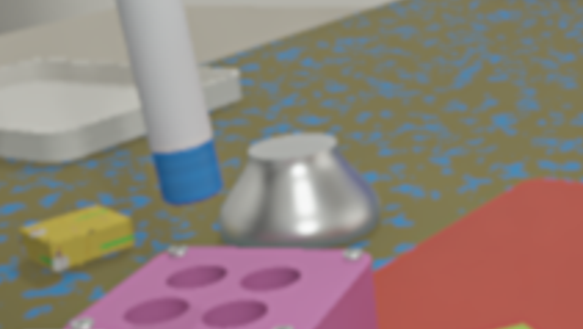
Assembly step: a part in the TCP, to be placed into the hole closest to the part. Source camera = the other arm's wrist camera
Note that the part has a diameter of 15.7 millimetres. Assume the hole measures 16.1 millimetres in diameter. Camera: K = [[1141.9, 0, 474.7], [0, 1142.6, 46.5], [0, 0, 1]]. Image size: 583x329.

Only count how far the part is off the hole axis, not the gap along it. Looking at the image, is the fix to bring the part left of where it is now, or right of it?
The fix is to bring it left.
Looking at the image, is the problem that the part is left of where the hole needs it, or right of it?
It's right of it.
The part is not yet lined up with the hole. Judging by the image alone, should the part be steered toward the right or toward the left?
Toward the left
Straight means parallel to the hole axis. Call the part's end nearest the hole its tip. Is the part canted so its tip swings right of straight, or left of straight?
Right
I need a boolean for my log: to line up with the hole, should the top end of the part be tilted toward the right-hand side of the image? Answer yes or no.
yes
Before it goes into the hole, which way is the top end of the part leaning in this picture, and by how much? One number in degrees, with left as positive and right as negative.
5.3°
